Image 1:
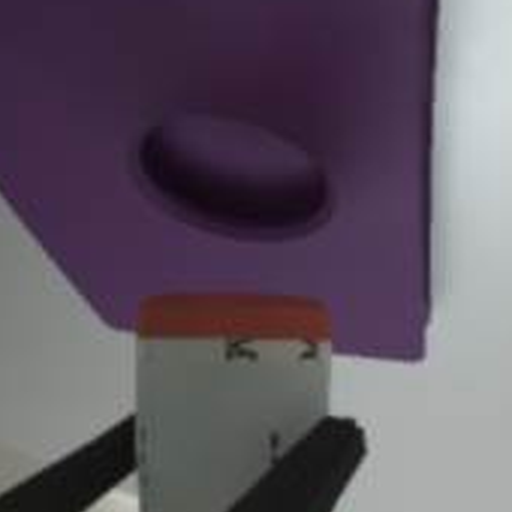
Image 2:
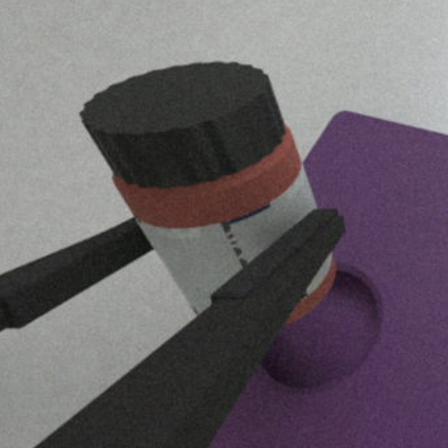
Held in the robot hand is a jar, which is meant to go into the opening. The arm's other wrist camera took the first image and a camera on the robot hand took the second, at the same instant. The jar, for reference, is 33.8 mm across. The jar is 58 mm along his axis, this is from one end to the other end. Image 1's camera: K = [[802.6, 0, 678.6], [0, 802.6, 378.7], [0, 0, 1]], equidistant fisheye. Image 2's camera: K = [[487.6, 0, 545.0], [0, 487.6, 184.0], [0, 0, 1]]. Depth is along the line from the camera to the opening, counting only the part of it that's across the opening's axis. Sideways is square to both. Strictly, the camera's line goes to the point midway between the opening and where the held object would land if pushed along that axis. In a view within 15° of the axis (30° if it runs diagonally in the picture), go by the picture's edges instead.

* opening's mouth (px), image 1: (229, 186)
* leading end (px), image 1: (234, 299)
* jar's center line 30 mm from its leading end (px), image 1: (234, 480)
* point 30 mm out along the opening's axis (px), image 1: (186, 345)
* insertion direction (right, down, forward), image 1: [0.01, -0.94, 0.35]
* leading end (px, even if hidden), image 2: (271, 288)
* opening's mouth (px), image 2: (315, 323)
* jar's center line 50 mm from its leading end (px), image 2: (197, 127)
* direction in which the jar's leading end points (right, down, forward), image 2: [-0.02, 0.80, 0.60]
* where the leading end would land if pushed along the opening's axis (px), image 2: (302, 311)
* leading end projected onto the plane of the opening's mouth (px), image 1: (261, 195)

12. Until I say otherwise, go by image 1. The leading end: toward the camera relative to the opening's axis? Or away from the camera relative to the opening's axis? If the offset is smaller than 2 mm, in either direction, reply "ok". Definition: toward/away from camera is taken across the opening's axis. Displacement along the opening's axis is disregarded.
ok

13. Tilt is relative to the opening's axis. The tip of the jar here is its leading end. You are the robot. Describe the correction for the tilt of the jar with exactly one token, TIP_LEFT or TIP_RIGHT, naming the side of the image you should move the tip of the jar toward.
TIP_RIGHT

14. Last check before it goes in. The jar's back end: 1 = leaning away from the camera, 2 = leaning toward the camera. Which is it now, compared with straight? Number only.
1

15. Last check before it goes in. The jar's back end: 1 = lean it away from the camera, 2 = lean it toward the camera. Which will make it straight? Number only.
2
